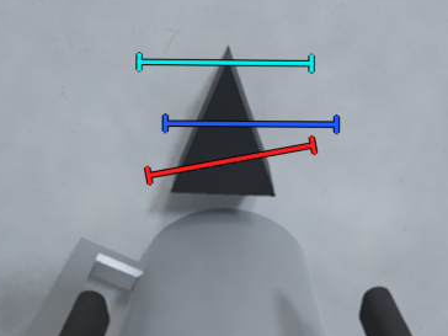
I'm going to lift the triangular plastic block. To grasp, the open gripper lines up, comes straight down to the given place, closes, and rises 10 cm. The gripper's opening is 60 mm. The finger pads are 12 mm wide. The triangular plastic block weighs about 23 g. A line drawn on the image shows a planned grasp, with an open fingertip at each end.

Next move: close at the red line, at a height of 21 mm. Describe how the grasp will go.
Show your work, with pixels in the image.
Open fingertips: [148, 175] and [313, 145]
Way in: clear.
The fingers overlap it by 9 mm from their tips.
Width at the pads: 32 mm
Once gripped, the pads press on it about 25° from head-on.
Weight: about 23 g
Center of mass: [225, 139], 8 mm horizontally from the middle of where it's gripped
The pads can hold that.
Answer: It's held firmly, and lifts cleanly.
